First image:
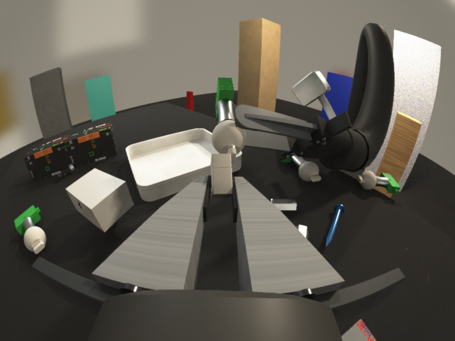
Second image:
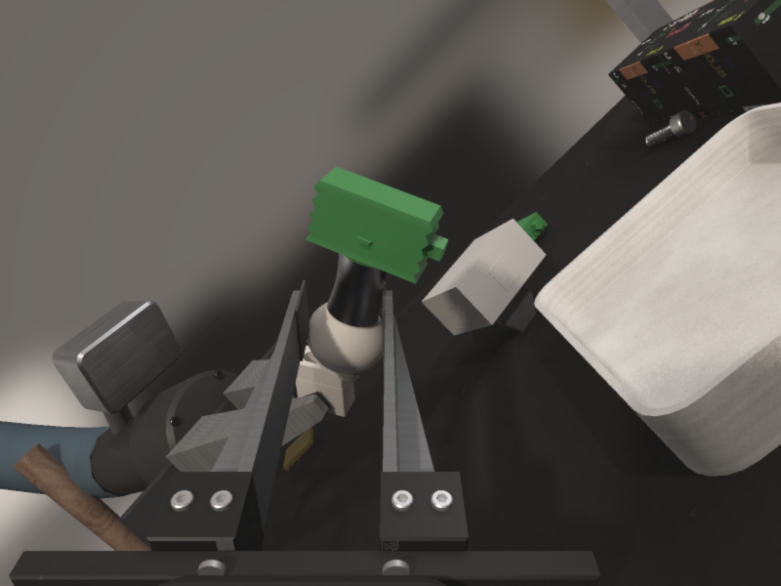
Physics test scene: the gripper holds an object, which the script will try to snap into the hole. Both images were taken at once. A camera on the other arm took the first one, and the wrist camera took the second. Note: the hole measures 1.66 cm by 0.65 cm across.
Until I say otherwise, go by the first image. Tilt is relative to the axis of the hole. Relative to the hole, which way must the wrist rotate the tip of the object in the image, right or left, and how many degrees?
Left, 3 degrees
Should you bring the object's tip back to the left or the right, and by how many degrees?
The left, 3°
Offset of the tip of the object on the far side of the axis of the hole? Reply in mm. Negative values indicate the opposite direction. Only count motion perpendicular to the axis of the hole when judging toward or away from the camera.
12.6
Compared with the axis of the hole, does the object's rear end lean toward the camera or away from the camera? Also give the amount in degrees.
Away, 14°
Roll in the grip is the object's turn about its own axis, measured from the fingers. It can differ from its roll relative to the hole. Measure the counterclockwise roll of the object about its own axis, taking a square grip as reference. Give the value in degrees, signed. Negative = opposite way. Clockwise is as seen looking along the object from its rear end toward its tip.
-20
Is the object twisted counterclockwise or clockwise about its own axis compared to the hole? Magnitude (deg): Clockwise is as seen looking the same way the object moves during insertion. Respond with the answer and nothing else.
0°
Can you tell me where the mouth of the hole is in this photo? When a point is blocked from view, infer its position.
(219, 159)
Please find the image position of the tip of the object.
(231, 159)
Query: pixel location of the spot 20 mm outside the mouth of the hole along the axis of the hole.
(218, 131)
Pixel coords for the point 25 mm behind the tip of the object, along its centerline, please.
(228, 132)
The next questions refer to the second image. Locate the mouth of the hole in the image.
(322, 359)
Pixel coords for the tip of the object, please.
(338, 372)
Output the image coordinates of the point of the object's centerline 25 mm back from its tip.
(349, 324)
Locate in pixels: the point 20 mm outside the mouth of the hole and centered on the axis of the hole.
(318, 319)
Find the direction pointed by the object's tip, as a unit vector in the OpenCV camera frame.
[-0.22, 0.77, 0.60]
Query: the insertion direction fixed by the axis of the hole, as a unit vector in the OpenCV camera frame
[0.02, 0.83, 0.56]
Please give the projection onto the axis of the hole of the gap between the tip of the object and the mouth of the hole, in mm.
3.8 mm
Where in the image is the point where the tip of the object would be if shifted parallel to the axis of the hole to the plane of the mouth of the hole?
(338, 380)
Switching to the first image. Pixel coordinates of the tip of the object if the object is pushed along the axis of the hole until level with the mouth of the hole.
(231, 164)
